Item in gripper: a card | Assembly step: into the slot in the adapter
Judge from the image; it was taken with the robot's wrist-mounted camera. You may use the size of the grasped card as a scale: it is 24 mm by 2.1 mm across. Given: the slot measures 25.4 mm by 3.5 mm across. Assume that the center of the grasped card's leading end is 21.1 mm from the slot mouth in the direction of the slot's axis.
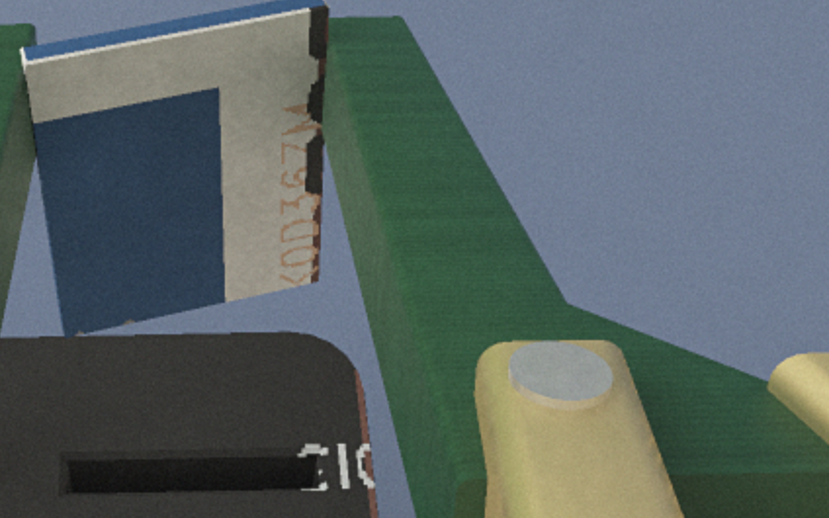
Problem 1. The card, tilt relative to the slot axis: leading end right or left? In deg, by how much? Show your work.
Leading end at (191, 302)
30 mm back along its center line: (177, 46)
If it were straight, that would be at (188, 92)
The difference has a component of 10.2 px left
At about 13.09 px/mm, that's 10.2 / 13.09 = 0.8 mm
Its back end leans asin(0.8 / 30) = 2° that way, so its leading end points right
Final answer: right, 2 degrees

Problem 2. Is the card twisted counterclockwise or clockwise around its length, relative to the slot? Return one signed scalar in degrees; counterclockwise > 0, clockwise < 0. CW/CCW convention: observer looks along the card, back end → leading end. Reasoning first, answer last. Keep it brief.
Across its leading end, its midline runs from (62, 331) to (315, 274)
Matched to the slot, that would run from (60, 307) to (321, 297)
So it's rolled about 14° counterclockwise
Final answer: 14

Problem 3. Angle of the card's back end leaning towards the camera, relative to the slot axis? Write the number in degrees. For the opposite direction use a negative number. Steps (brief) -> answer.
If it were straight, the card would be seen about 31° from end-on
It's seen about 41° from end-on
Its back end leans 41 - 31 = 10° away from the camera, so its leading end points towards the camera
Final answer: -10

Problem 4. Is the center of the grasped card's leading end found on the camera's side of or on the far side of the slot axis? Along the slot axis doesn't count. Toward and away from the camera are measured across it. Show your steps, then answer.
Leading end at (191, 302), slot at (192, 471)
Gap along the axis ≈ 21.1 mm
Pushed straight in, it lands at (192, 409)
Its miss has a component of 62.4 px away from the camera
Scale that way ≈ 9.12 px/mm
Offset = 62.4 / 9.12 = 6.8 mm
Final answer: far side

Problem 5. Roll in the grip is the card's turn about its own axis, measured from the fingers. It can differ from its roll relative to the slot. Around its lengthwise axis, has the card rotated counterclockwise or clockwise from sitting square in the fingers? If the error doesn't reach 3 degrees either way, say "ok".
counterclockwise

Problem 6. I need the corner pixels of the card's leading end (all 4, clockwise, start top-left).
(60, 322), (311, 266), (318, 282), (64, 339)

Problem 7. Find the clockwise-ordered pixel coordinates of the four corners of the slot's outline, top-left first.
(66, 457), (317, 452), (320, 486), (65, 491)

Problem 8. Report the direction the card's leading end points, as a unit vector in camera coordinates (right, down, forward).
[0.04, 0.77, 0.64]

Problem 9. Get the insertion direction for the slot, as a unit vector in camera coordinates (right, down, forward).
[0.01, 0.65, 0.76]

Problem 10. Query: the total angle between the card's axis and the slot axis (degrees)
10 degrees
